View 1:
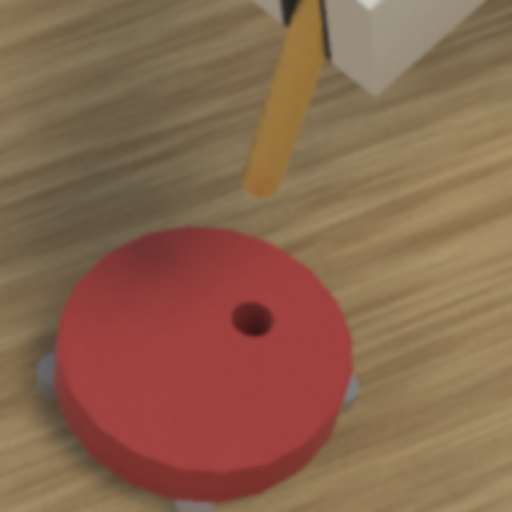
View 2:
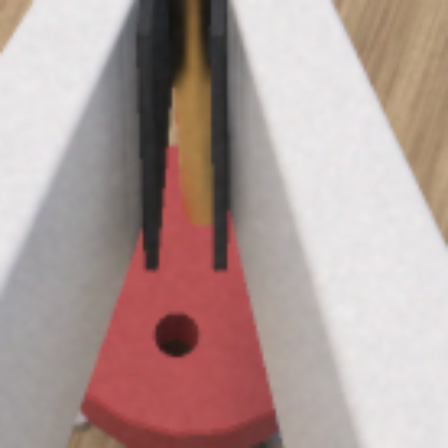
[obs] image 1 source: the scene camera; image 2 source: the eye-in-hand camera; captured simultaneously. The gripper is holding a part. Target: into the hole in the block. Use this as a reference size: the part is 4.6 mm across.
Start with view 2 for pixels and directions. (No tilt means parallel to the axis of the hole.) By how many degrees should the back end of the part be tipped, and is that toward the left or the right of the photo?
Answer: 4°, toward the right.
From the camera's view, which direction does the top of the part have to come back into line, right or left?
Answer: Right
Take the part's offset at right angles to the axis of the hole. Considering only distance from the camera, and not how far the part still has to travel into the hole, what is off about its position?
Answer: It is too far from the camera
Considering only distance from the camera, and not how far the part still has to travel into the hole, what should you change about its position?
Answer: Move it closer to the camera
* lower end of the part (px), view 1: (260, 180)
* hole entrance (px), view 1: (252, 319)
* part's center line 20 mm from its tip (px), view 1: (296, 73)
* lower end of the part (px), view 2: (203, 205)
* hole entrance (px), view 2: (176, 334)
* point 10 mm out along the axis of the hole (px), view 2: (179, 297)
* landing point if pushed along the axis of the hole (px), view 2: (195, 316)
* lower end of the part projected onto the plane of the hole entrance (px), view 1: (228, 319)
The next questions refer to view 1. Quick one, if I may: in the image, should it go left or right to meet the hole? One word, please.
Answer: right
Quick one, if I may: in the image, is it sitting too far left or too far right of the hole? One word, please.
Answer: left
